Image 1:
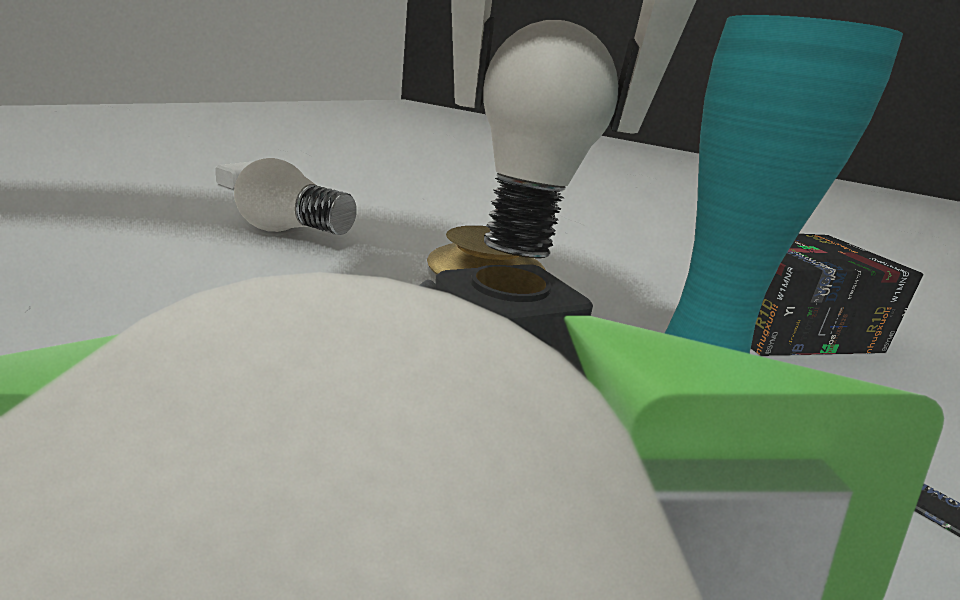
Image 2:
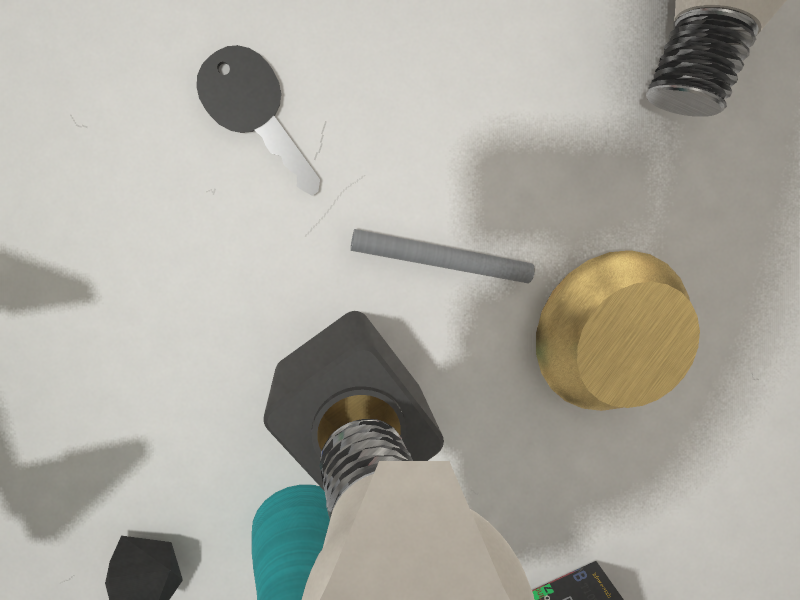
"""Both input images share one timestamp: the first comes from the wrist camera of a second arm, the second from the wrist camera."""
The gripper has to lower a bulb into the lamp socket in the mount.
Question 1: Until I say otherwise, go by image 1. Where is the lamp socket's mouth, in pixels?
(511, 279)
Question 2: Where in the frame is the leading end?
(516, 249)
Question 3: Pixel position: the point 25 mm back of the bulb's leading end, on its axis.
(531, 181)
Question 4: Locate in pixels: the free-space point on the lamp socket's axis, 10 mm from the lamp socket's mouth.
(515, 254)
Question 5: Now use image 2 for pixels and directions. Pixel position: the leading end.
(361, 455)
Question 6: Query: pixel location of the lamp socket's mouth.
(359, 433)
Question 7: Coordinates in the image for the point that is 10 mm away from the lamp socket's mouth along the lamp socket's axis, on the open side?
(361, 450)
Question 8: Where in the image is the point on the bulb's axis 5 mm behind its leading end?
(365, 465)
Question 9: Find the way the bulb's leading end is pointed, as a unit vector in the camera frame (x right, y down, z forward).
[-0.27, -0.29, 0.92]
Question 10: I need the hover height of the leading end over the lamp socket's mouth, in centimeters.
1.23
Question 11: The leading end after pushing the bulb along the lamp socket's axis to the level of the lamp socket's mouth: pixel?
(358, 433)
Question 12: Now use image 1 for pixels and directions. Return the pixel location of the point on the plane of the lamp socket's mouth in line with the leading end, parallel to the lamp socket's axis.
(511, 279)
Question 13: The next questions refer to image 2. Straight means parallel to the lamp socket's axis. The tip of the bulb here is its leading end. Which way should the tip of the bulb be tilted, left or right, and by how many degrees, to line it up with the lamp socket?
Right, 6.5 degrees
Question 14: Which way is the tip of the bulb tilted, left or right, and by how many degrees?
Left, 6.5 degrees
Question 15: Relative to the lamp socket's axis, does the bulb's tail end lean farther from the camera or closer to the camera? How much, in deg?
3.6° farther
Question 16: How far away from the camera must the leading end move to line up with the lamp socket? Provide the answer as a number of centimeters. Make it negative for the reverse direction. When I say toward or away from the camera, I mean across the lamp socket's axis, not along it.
-0.02
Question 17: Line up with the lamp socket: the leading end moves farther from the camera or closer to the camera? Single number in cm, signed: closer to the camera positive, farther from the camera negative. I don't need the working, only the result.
0.02
